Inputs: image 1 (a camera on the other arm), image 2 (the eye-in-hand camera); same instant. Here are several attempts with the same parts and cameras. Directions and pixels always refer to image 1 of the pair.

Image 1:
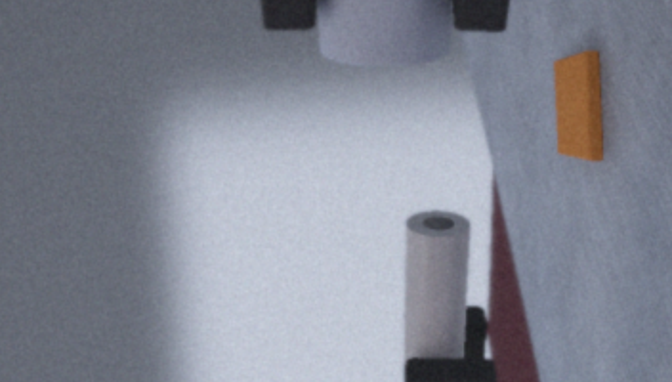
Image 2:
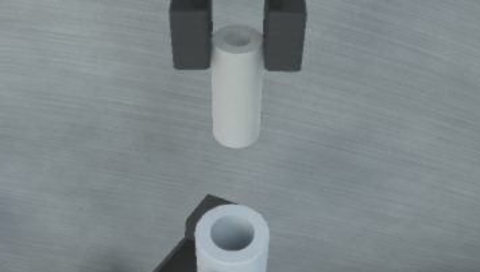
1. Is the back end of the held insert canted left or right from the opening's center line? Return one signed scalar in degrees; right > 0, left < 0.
0

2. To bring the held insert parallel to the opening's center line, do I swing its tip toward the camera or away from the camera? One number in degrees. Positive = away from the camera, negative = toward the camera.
0

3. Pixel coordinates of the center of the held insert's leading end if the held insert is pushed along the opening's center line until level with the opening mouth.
(443, 51)

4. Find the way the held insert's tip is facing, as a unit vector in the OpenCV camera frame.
[0.00, -0.82, -0.58]

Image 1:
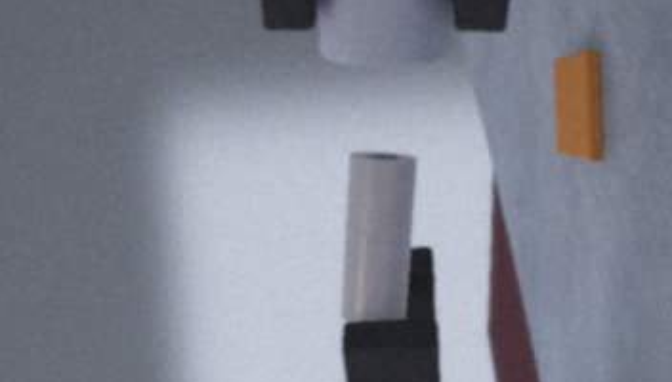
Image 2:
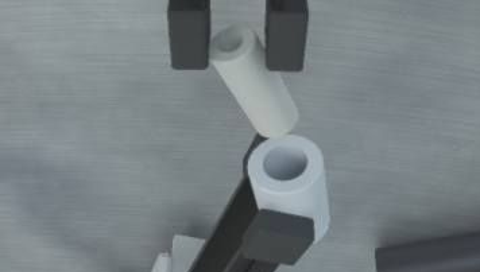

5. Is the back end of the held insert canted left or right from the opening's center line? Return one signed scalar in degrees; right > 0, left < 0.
-4

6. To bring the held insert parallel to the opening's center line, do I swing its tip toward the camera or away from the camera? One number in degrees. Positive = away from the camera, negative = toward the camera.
-12

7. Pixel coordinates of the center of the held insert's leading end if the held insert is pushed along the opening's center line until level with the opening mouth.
(383, 51)

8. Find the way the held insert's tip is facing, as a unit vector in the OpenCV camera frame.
[0.06, -0.91, -0.40]

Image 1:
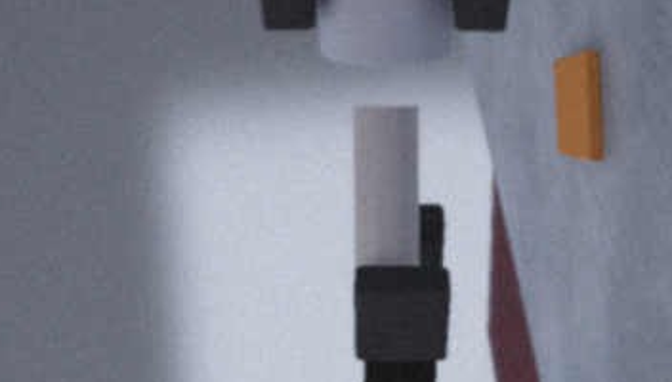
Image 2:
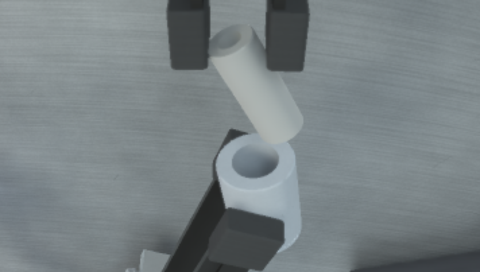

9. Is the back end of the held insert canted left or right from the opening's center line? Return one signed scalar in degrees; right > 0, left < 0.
0

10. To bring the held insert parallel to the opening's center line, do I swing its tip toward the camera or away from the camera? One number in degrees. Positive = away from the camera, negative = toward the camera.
-17

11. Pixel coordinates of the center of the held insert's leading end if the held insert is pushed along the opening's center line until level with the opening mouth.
(386, 41)

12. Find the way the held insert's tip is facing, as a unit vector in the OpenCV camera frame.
[-0.01, -0.95, -0.31]

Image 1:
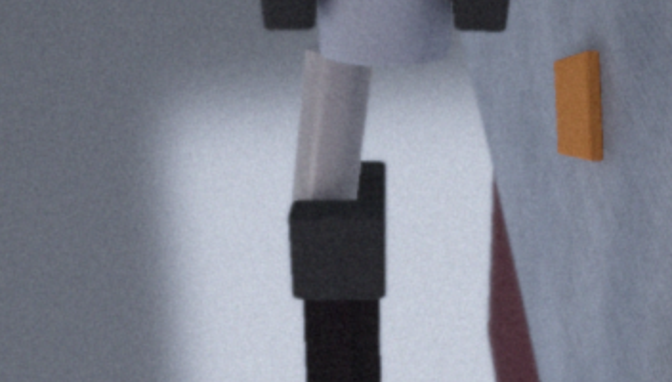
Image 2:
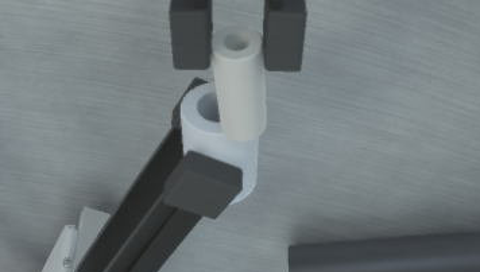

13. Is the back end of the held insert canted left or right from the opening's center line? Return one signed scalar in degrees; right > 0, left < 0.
-7

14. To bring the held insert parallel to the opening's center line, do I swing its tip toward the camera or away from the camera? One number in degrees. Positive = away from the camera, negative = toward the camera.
-4

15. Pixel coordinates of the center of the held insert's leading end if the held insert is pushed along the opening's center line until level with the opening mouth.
(340, 43)

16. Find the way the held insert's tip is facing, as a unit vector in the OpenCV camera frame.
[0.12, -0.85, -0.51]
